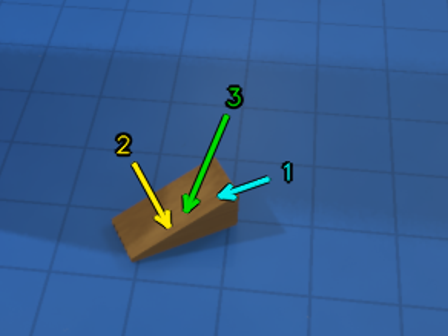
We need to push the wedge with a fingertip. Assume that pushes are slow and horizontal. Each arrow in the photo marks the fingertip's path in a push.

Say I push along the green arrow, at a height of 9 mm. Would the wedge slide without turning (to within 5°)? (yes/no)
no
